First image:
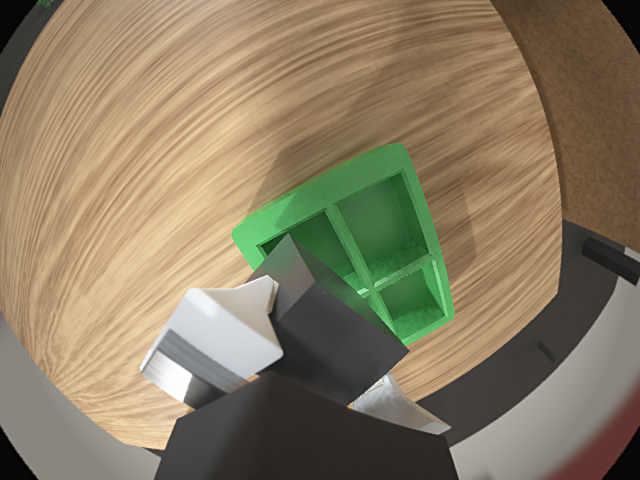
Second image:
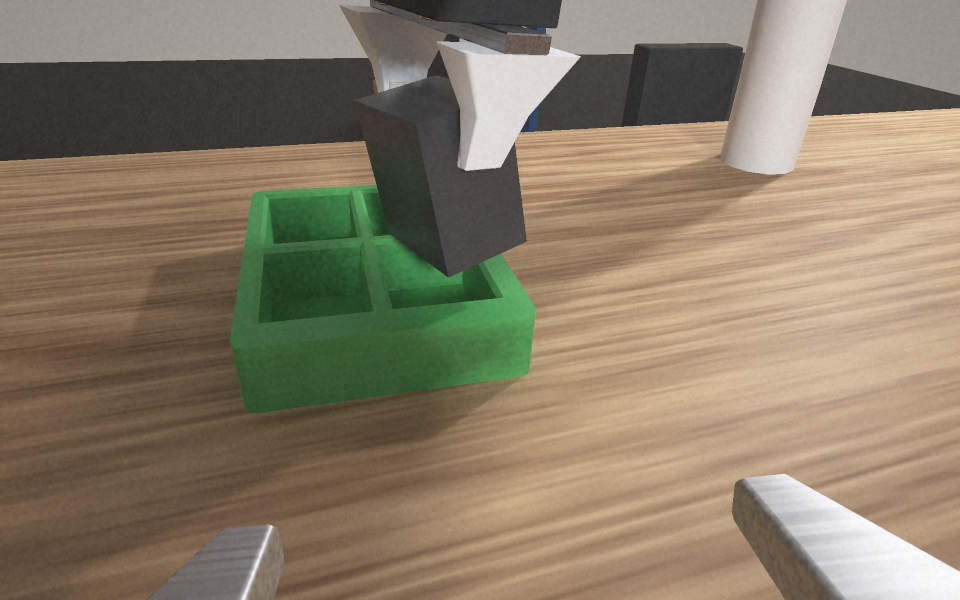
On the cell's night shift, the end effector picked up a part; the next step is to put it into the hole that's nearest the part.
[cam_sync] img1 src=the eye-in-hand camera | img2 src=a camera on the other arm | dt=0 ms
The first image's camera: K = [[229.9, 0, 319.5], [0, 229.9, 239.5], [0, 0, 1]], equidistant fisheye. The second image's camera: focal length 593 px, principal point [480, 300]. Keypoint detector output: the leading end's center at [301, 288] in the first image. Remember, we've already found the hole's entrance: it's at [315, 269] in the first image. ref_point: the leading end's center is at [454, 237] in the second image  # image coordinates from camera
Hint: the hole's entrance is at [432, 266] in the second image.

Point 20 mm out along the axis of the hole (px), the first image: [317, 286]
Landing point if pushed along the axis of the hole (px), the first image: [301, 276]
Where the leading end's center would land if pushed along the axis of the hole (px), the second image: [454, 264]
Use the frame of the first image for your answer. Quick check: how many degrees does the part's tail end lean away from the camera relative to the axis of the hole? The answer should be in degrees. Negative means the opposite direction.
-4
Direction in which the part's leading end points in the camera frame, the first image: [-0.25, -0.25, 0.94]
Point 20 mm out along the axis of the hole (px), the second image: [432, 225]
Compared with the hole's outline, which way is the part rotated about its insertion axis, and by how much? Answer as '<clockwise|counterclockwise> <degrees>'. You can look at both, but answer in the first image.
counterclockwise 18
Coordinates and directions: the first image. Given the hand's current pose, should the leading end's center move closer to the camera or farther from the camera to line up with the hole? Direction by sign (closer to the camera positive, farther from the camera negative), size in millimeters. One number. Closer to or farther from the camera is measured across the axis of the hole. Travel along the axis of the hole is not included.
+4.3
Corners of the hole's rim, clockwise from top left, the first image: [260, 246], [324, 211], [365, 289], [308, 316]
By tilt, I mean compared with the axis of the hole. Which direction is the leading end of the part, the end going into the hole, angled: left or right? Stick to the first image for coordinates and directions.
left
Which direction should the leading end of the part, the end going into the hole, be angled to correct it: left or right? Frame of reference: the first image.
right
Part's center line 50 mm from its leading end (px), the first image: [325, 343]
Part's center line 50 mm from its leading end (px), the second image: [432, 125]
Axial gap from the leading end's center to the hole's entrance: 13.5 mm
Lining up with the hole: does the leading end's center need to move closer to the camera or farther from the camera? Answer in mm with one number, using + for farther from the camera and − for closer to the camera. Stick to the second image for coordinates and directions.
-2.2
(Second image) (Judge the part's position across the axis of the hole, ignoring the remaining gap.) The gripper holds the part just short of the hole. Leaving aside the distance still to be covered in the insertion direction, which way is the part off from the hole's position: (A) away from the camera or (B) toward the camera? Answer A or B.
A
